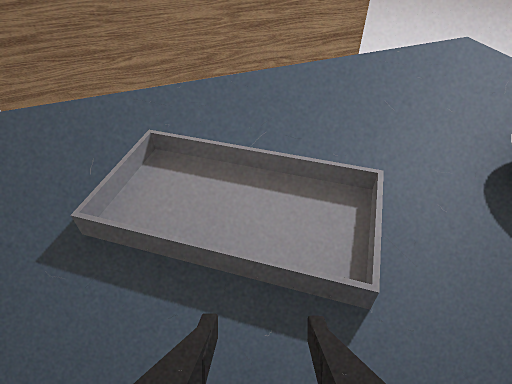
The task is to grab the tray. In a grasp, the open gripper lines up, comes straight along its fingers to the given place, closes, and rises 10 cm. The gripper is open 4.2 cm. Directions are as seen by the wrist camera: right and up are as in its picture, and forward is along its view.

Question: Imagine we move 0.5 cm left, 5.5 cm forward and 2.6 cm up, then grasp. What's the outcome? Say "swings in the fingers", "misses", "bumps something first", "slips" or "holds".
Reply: bumps something first

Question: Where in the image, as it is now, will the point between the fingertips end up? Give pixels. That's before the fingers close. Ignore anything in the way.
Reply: (252, 251)
